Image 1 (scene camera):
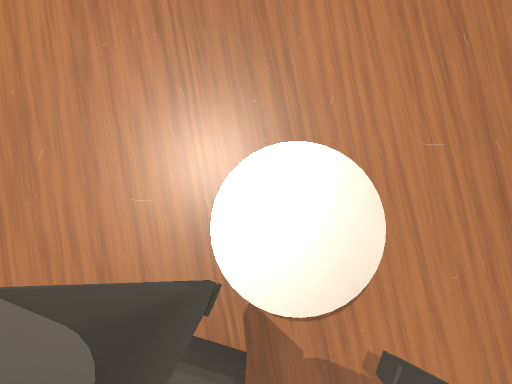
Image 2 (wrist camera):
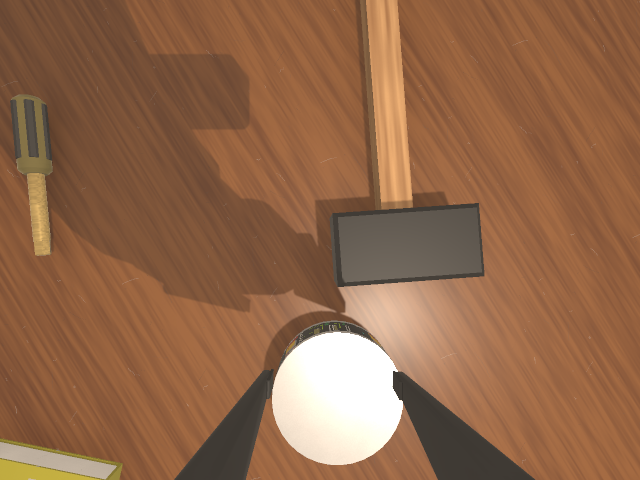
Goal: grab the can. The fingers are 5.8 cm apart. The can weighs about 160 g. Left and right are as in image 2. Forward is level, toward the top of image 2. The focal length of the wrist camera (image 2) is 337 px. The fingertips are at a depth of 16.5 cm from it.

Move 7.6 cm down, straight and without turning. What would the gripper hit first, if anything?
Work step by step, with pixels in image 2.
Path of the gripper's tip: [333, 378] to [327, 336]
Height above the table: 8.8 cm to 1.3 cm
After 5.3 cm, a finger hits the can at [373, 352].
Answer: The can

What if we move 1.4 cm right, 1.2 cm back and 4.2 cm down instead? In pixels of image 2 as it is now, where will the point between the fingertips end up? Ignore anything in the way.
[351, 371]

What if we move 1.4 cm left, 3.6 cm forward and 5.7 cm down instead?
[307, 288]

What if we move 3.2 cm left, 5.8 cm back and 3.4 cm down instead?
[276, 455]
